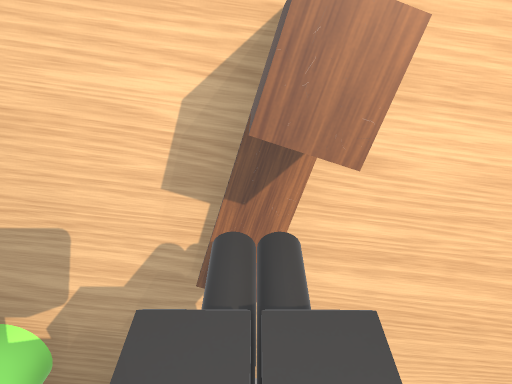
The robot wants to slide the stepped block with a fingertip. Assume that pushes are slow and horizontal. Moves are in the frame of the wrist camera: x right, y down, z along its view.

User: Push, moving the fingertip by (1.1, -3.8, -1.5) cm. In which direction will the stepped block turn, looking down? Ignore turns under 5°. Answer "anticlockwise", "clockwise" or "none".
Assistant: none
